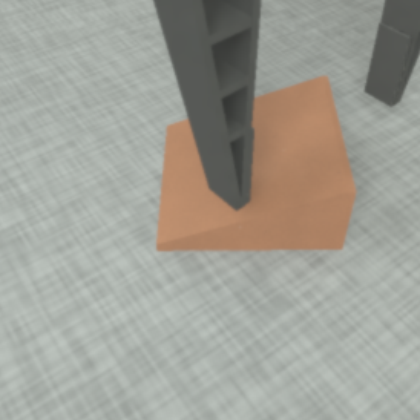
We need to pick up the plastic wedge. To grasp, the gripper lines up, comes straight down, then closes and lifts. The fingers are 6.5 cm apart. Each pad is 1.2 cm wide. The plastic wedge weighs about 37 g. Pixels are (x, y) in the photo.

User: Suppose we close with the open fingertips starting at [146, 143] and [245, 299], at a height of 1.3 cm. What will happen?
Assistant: The fingers miss it, and close on air.
